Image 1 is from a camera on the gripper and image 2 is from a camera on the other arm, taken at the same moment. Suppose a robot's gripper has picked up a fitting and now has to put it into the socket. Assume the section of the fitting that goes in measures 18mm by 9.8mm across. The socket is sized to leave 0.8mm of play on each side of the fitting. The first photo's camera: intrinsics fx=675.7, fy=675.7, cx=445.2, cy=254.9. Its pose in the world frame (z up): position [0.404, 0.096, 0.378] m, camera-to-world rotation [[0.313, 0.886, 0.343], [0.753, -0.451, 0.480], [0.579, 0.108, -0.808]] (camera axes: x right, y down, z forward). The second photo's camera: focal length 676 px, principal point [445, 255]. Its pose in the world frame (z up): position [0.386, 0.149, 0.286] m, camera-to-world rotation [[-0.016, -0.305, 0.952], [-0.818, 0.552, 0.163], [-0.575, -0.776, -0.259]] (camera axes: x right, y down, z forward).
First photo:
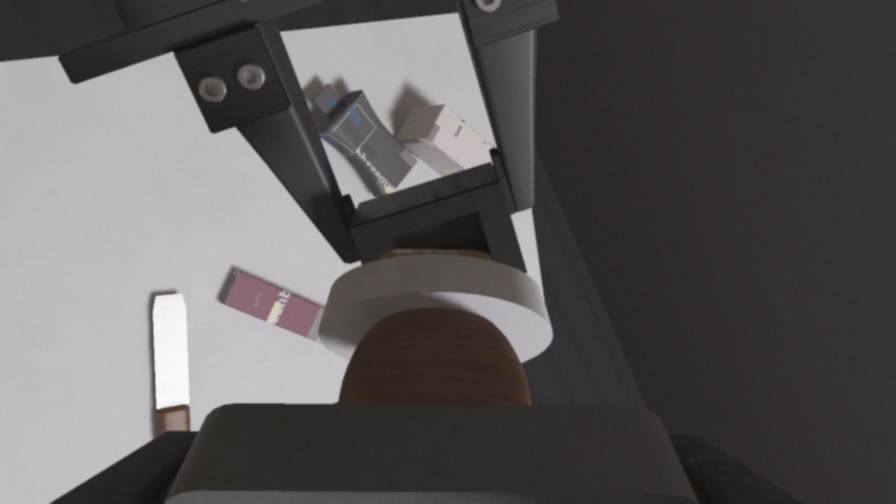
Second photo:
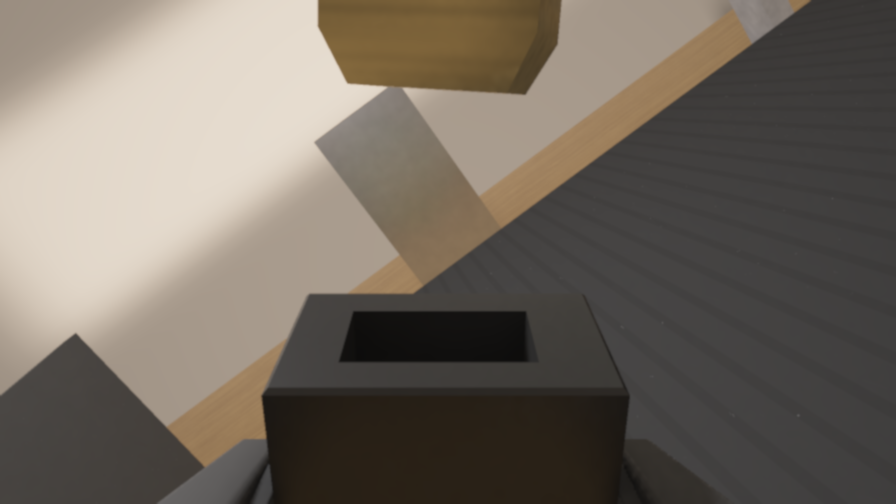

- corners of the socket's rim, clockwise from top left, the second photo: [353, 311], [526, 311], [539, 362], [338, 362]
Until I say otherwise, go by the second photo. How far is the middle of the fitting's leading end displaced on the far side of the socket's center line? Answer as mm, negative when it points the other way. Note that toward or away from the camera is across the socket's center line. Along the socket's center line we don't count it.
-4.2
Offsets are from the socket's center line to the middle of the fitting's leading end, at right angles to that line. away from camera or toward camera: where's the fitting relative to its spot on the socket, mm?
toward camera, 4.2 mm
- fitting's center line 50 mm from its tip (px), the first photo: [433, 478]
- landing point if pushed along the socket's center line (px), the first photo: [435, 231]
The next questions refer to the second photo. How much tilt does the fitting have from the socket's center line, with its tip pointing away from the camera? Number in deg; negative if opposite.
-8.2
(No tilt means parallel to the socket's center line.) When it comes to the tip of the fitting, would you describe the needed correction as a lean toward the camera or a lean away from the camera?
Away
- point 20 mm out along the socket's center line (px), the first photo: [443, 279]
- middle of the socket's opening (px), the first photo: [441, 249]
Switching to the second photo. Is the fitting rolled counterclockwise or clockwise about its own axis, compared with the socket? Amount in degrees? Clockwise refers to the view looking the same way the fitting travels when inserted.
clockwise, 18.2°
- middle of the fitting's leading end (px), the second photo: [438, 89]
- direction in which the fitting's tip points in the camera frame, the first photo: [-0.01, -0.43, 0.90]
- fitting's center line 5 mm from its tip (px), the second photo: [442, 28]
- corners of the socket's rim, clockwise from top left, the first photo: [389, 238], [478, 210], [493, 260], [406, 286]
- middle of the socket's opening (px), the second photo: [439, 334]
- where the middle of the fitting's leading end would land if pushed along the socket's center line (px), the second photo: [439, 355]
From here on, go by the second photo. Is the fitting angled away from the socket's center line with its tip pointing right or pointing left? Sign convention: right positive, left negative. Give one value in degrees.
-3.5
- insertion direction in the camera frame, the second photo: [0.00, 0.93, 0.37]
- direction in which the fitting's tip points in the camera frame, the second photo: [-0.06, 0.97, 0.23]
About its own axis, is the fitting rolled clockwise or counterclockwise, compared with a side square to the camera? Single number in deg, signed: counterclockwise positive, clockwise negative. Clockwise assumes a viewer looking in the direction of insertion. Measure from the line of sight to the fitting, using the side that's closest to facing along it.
-18.6
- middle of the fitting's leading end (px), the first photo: [436, 268]
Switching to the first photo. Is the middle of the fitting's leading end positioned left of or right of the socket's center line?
left
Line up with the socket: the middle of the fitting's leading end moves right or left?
right
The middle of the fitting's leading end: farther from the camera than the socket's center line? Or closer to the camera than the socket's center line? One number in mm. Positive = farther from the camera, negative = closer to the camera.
-4.0
